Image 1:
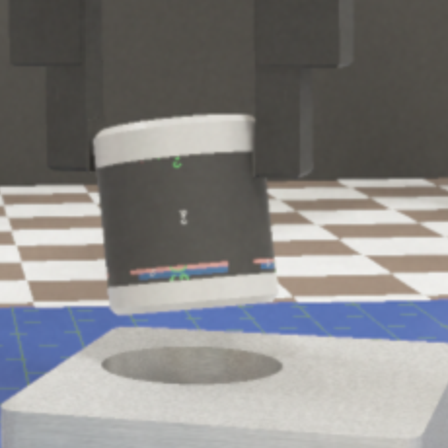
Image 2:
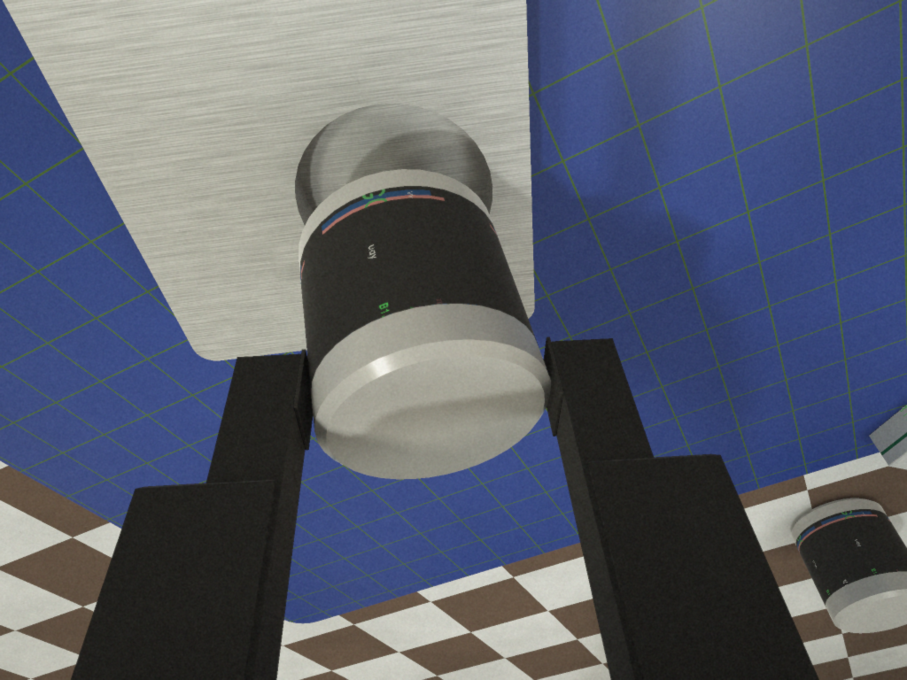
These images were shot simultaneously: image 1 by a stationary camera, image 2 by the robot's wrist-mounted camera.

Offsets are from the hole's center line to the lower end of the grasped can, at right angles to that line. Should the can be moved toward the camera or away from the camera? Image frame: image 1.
toward the camera

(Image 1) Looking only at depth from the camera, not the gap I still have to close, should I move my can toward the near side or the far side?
Toward the near side.

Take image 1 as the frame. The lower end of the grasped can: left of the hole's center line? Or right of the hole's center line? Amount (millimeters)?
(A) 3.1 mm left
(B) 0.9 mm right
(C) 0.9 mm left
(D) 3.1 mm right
B

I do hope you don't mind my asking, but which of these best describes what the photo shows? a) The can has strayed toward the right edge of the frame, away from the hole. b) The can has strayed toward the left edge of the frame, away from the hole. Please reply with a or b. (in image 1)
a

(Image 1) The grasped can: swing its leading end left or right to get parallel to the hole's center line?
left

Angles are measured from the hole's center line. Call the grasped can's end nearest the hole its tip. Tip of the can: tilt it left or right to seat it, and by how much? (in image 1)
Left by 5°

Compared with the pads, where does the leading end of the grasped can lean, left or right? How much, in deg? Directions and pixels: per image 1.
8° right

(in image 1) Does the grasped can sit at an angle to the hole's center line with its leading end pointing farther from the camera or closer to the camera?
closer
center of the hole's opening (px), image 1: (191, 364)
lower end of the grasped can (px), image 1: (194, 308)
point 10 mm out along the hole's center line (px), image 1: (191, 329)
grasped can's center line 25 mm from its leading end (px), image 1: (185, 219)
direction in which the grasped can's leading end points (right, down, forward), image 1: [0.09, 0.99, -0.10]
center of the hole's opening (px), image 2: (395, 198)
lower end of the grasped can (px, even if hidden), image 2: (397, 245)
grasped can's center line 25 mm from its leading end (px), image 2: (414, 321)
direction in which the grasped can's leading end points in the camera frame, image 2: [-0.21, -0.77, 0.61]
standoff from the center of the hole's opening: 15.4 mm
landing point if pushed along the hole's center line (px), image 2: (397, 210)
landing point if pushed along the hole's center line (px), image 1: (194, 362)
